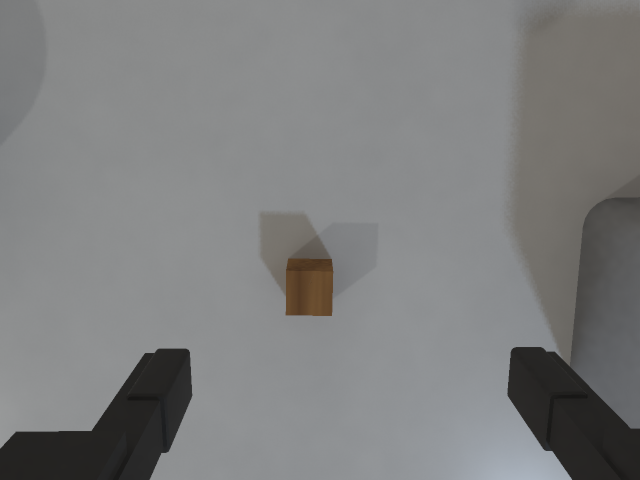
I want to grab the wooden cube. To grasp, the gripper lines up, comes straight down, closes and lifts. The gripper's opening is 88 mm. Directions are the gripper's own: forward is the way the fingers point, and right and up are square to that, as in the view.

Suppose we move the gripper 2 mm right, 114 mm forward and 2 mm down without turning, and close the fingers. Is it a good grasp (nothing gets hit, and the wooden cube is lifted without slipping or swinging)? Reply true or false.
true
